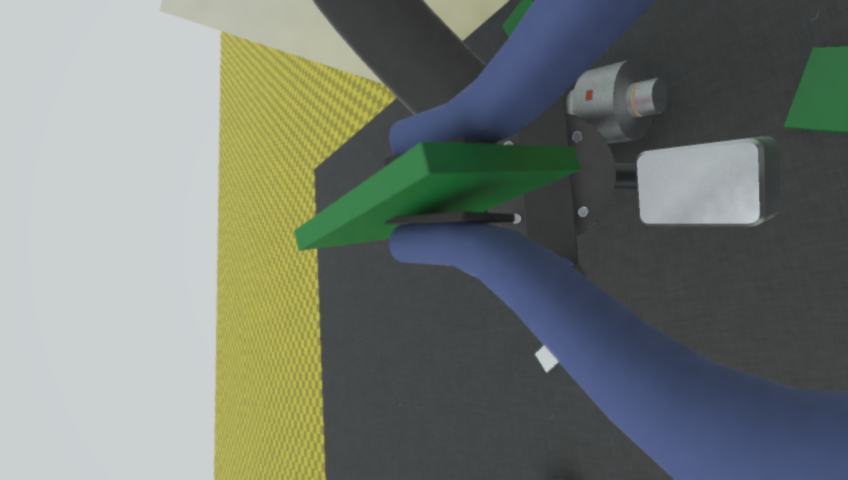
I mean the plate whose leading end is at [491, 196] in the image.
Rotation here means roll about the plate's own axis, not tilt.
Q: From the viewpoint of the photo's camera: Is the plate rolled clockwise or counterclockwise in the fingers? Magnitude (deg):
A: Counterclockwise, 14°

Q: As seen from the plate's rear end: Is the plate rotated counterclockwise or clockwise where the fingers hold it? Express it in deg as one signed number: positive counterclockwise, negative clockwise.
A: 14

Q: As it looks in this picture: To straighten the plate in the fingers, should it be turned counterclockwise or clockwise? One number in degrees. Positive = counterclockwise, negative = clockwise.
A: -14

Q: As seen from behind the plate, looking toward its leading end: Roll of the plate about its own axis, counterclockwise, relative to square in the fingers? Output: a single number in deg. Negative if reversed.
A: 14
